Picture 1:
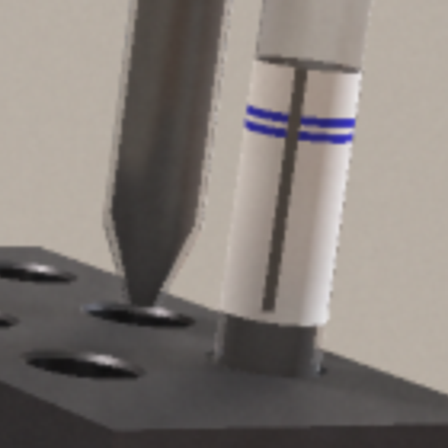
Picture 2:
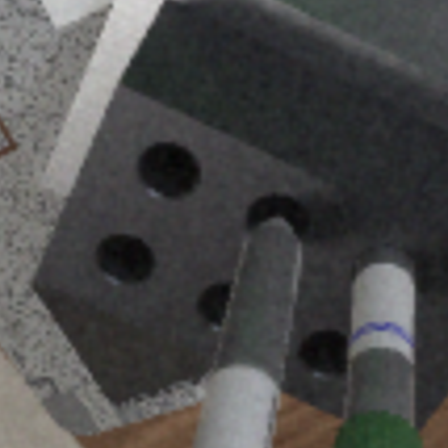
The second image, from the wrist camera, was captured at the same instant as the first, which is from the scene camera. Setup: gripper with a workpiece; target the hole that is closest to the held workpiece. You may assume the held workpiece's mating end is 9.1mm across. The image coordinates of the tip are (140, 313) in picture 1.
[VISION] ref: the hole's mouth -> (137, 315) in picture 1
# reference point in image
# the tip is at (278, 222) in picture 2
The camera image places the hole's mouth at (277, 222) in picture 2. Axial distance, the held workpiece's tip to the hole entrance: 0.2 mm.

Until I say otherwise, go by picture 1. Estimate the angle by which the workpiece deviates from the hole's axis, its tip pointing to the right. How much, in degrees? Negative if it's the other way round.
0
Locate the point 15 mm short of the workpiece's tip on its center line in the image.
(161, 152)
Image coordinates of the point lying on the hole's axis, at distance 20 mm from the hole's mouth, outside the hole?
(166, 99)
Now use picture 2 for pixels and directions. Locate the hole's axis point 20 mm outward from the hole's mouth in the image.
(263, 292)
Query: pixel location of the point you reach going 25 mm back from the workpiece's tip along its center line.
(259, 311)
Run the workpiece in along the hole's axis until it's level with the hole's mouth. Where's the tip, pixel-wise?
(278, 222)
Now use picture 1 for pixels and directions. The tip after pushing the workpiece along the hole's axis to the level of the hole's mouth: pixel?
(140, 315)
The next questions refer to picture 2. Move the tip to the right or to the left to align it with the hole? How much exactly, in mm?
0.2 mm left
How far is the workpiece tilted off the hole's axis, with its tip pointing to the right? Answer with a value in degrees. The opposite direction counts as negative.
0
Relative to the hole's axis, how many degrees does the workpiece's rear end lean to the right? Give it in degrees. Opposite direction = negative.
0
